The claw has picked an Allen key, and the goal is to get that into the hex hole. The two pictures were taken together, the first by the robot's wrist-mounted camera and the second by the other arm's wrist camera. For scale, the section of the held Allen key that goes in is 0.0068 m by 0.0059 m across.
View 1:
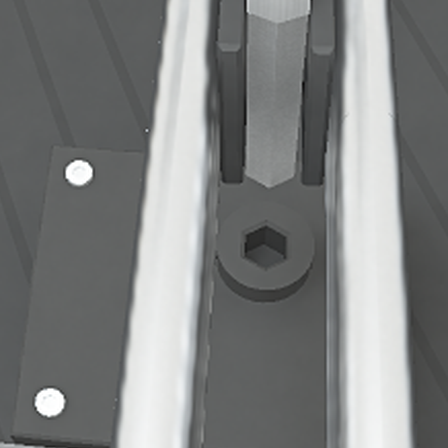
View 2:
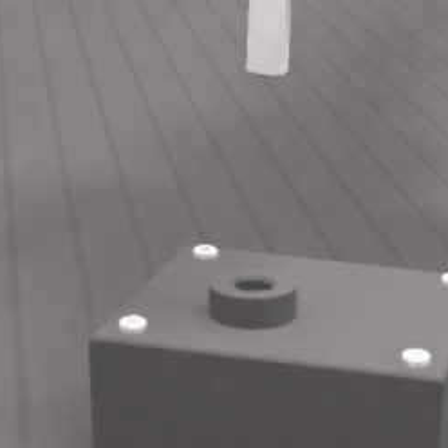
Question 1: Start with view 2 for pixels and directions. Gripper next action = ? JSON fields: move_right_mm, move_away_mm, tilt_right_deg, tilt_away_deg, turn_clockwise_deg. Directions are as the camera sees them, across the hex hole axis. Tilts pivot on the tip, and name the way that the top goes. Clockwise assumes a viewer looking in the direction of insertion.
{"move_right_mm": -2.1, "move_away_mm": -3.6, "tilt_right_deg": -2, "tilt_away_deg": 0, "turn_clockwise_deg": 0}
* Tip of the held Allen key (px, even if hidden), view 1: (270, 165)
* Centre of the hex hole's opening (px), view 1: (265, 245)
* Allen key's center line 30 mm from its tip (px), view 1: (276, 28)
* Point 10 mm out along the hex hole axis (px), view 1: (269, 217)
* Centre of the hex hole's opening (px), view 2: (253, 283)
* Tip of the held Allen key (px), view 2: (267, 73)
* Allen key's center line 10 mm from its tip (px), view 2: (269, 9)
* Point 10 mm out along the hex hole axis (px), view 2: (253, 225)
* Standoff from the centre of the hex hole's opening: 34 mm
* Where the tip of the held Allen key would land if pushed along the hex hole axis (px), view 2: (265, 276)
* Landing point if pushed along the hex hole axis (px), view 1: (258, 268)
